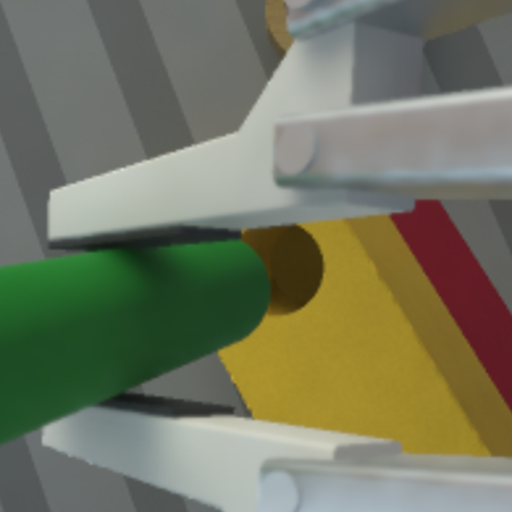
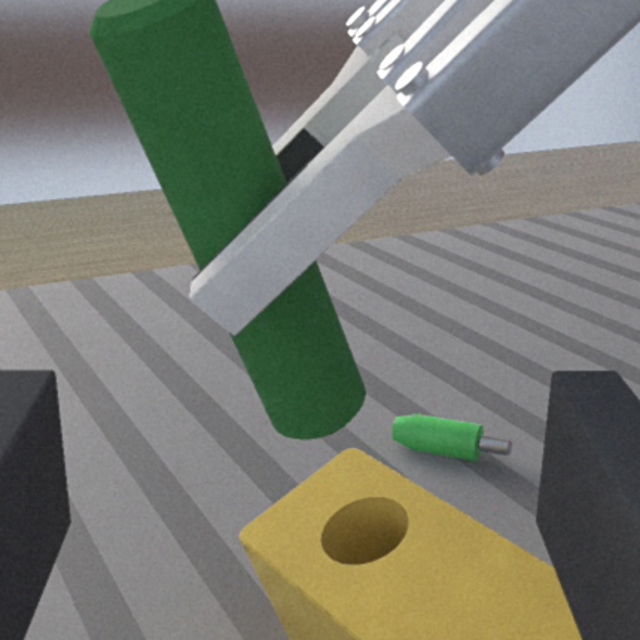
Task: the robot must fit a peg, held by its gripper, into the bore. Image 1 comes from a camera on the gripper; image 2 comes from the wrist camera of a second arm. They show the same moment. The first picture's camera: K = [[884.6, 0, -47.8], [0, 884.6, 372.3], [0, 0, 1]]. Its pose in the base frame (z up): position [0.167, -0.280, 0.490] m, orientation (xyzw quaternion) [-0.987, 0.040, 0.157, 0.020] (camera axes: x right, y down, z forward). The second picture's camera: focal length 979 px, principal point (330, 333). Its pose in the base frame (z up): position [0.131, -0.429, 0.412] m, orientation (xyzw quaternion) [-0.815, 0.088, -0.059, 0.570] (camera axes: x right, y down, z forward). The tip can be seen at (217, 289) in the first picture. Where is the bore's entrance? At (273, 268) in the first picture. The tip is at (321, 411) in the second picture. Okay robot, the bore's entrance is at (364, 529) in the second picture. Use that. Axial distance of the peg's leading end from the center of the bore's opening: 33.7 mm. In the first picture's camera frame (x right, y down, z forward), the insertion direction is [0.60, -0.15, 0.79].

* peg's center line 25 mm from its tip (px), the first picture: (154, 307)
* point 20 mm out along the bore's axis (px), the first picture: (239, 274)
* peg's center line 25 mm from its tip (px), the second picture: (277, 308)
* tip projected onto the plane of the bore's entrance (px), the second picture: (370, 533)
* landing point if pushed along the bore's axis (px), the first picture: (278, 277)

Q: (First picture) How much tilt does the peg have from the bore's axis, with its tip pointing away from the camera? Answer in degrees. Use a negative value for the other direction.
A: -1

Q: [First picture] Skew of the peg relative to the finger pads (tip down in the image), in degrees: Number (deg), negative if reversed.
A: -8

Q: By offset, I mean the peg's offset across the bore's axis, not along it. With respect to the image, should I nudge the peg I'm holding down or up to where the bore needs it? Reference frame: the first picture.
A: up

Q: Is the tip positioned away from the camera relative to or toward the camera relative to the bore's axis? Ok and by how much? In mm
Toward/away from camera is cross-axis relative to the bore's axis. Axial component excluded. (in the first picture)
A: 1 mm toward

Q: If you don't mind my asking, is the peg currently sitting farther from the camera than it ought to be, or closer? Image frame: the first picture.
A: closer

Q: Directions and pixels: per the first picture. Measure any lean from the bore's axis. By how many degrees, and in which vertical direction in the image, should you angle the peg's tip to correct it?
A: 2° down

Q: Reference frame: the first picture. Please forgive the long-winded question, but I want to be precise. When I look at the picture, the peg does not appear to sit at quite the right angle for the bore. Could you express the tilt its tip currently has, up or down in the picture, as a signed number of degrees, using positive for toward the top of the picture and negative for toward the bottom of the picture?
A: +2°

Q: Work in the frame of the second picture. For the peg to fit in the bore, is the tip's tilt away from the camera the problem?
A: Yes

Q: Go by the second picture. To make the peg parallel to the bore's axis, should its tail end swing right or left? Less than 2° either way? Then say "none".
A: none

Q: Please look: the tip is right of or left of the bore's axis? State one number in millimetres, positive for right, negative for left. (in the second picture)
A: 1

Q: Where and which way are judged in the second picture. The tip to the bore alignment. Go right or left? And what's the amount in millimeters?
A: 1 mm left
